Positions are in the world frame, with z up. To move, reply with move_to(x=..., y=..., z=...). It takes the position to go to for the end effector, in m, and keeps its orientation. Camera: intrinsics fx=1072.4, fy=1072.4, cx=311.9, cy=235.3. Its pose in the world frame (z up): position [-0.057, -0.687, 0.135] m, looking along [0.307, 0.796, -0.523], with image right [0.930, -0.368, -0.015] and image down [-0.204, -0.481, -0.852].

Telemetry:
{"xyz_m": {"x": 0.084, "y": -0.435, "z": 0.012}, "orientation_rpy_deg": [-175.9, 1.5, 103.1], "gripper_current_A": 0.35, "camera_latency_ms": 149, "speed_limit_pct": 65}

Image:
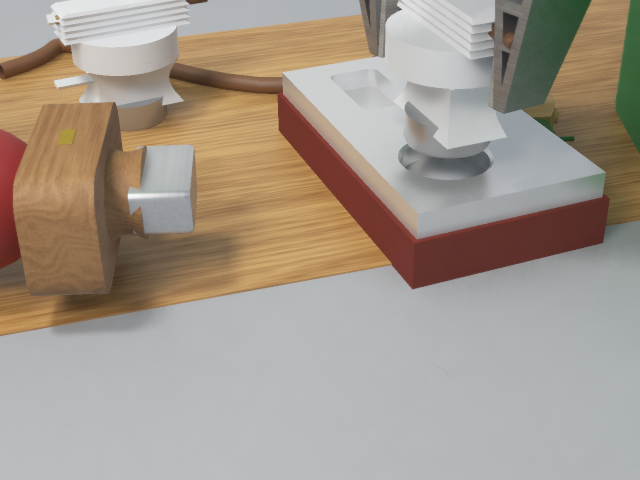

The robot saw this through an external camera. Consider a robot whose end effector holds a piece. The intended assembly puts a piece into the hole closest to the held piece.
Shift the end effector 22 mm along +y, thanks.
move_to(x=0.084, y=-0.413, z=0.012)
